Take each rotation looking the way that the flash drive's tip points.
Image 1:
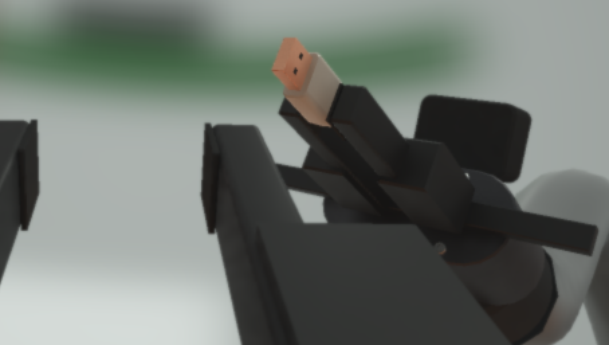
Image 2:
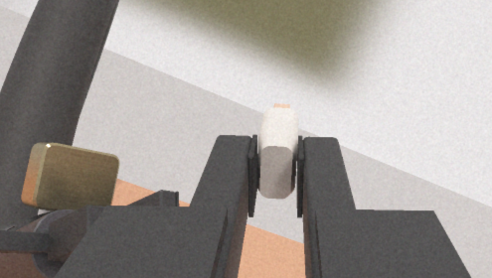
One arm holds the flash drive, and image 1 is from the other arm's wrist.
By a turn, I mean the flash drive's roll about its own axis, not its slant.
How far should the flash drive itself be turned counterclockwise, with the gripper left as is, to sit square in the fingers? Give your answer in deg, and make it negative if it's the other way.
+2
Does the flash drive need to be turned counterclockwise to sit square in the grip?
Yes
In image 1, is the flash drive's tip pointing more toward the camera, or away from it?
Toward
